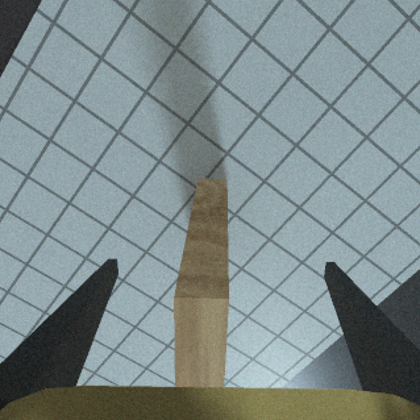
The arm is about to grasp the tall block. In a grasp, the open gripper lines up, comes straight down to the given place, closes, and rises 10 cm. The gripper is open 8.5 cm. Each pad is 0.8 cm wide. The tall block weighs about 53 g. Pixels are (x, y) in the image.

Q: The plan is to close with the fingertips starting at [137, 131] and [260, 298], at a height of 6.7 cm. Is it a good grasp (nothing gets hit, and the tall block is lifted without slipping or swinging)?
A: No.
